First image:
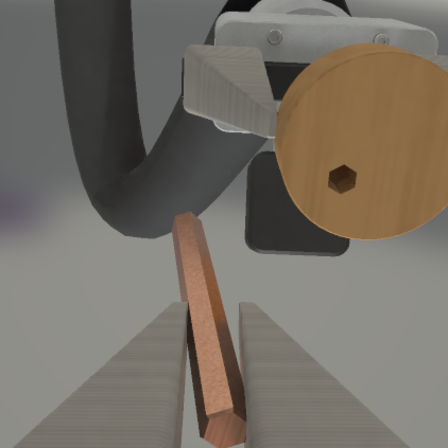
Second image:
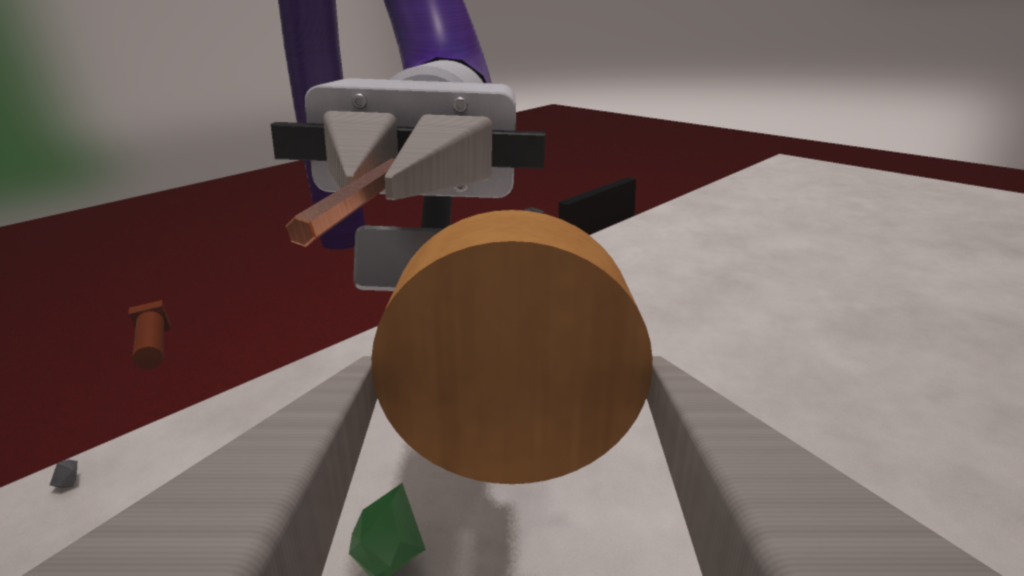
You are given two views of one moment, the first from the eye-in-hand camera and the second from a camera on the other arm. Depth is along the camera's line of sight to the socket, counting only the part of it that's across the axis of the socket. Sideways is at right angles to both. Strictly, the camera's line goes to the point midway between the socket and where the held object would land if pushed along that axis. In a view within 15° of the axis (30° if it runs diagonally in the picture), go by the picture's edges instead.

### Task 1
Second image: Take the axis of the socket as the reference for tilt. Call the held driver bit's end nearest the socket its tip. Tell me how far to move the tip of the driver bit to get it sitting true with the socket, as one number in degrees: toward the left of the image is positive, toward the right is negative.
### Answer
-6°
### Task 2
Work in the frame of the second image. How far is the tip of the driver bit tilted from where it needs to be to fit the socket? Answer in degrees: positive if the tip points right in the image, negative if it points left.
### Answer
-6°
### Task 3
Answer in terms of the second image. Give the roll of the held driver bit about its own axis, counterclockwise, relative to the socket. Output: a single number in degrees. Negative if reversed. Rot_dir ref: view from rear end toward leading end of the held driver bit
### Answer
-12
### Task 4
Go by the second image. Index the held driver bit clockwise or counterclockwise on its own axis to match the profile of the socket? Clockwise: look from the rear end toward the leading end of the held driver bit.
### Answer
counterclockwise
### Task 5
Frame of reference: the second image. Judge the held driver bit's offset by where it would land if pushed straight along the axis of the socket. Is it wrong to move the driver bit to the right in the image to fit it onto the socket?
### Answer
No
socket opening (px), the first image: [342, 179]
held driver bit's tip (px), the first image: [186, 224]
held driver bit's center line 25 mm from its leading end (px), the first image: [197, 283]
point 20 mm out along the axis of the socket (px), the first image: [362, 212]
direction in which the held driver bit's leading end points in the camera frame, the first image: [-0.12, -0.40, 0.91]
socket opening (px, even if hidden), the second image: [471, 292]
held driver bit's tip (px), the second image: [299, 232]
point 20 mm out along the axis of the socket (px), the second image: [478, 252]
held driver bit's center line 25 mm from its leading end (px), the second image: [349, 199]
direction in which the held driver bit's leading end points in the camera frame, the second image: [-0.12, 0.39, -0.91]
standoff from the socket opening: 14.8 mm
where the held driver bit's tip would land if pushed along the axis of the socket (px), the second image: [270, 258]
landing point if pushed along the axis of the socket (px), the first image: [189, 199]
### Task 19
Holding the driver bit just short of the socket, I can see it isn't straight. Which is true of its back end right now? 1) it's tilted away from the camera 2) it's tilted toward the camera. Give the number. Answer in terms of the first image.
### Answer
1
